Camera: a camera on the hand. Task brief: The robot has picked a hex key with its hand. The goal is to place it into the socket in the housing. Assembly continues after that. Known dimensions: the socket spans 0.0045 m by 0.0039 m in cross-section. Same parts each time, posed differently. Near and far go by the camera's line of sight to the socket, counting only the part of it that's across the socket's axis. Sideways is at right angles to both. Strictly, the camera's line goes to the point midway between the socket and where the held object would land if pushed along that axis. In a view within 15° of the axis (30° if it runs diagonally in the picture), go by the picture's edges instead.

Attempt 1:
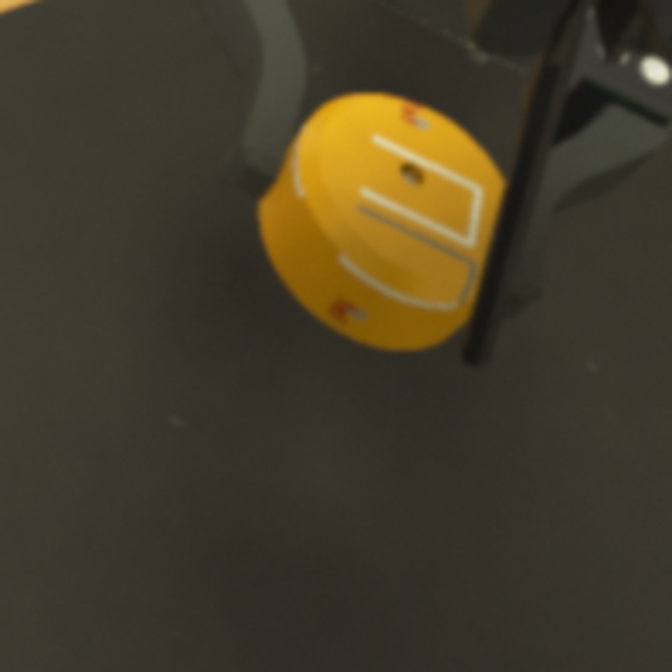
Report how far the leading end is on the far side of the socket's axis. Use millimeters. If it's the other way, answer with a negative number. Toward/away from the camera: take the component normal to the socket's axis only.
-21
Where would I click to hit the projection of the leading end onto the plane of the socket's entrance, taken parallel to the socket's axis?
(463, 367)

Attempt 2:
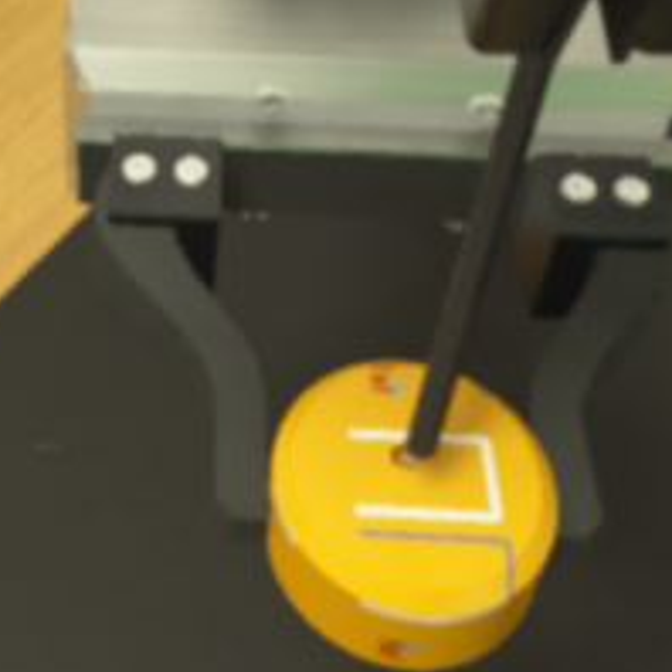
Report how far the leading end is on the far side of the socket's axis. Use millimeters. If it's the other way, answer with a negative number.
-5
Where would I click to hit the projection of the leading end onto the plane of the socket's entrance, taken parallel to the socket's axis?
(409, 491)

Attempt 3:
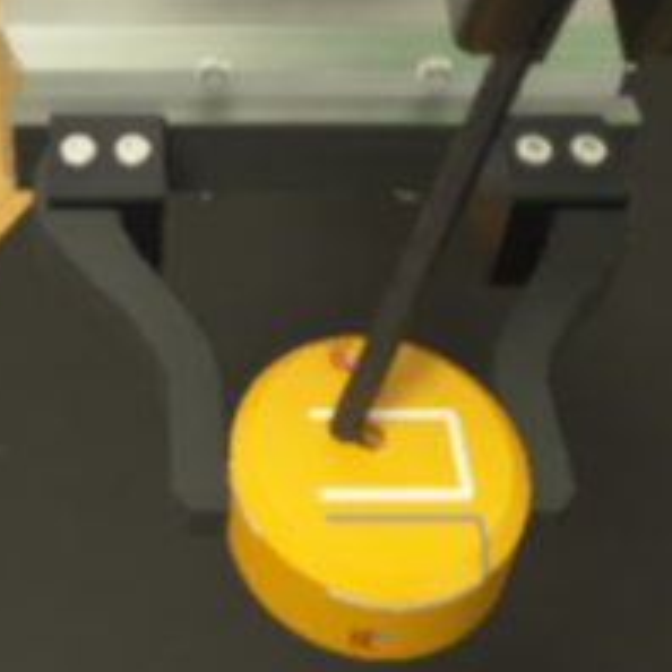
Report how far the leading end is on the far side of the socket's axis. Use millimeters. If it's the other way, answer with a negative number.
-1
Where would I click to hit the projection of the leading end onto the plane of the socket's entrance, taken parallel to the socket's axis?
(340, 437)

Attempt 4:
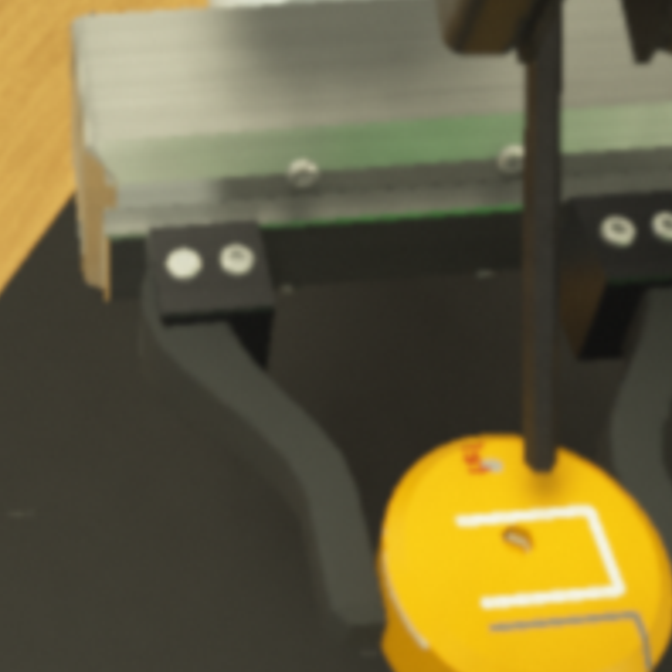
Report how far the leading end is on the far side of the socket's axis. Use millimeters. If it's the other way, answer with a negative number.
1
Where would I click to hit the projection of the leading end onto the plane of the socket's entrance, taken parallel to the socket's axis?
(516, 531)

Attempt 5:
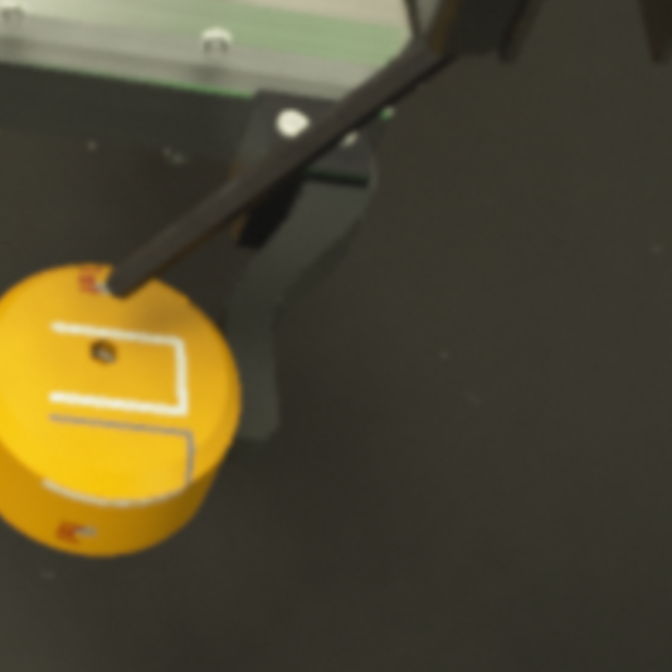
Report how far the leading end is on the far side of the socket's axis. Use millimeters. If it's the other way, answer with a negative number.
-3
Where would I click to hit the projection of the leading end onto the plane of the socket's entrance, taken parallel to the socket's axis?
(90, 364)

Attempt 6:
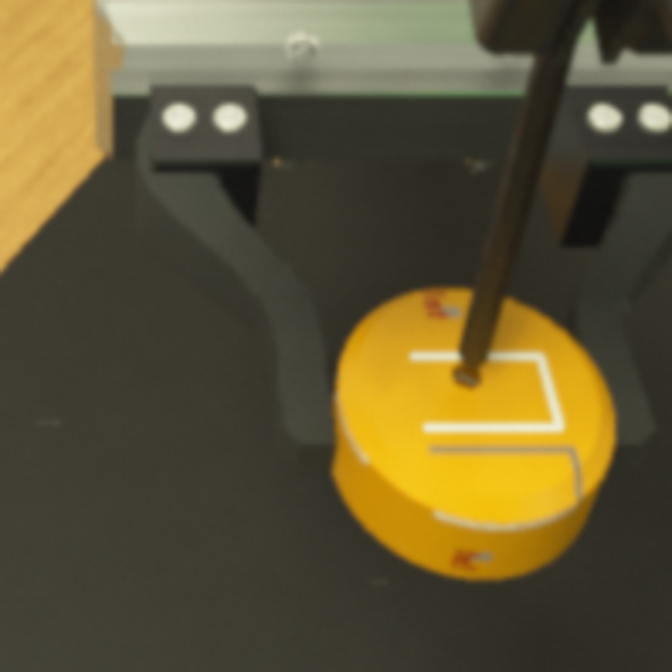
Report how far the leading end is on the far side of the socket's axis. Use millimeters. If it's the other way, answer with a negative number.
0
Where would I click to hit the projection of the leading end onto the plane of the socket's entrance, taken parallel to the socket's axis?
(466, 376)

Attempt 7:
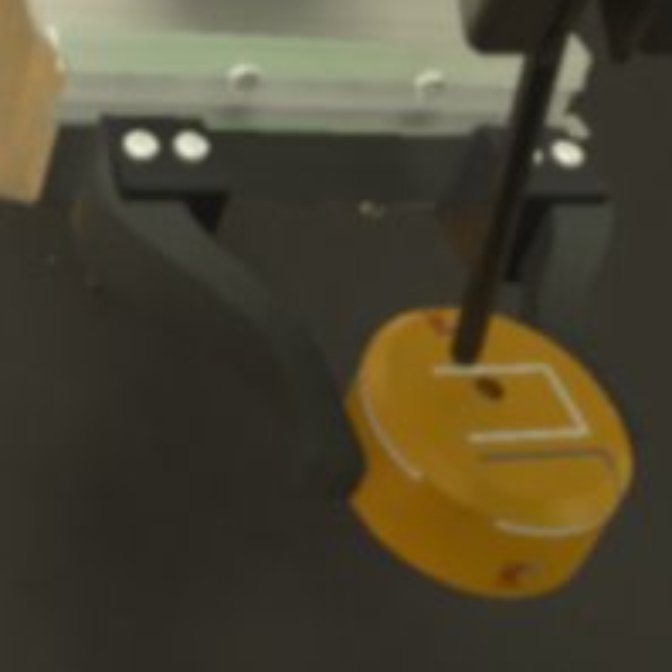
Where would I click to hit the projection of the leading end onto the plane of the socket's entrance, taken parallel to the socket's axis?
(456, 373)

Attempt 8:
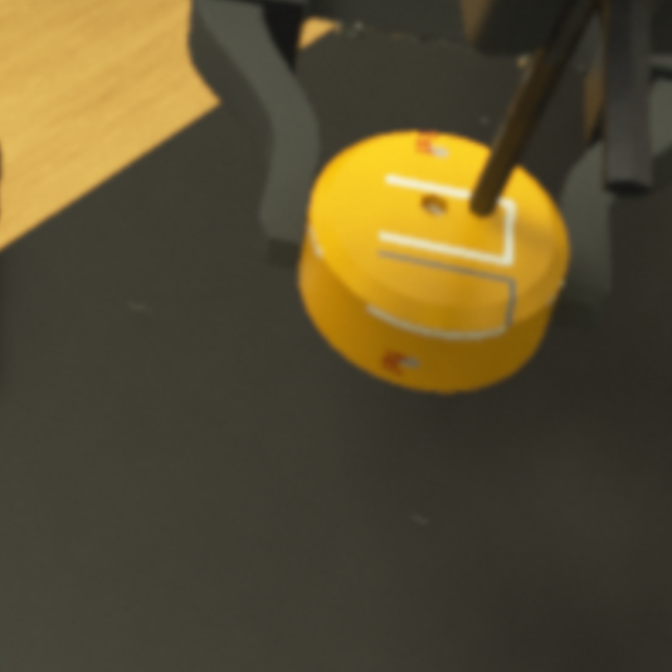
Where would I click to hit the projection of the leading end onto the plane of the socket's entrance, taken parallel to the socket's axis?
(479, 211)
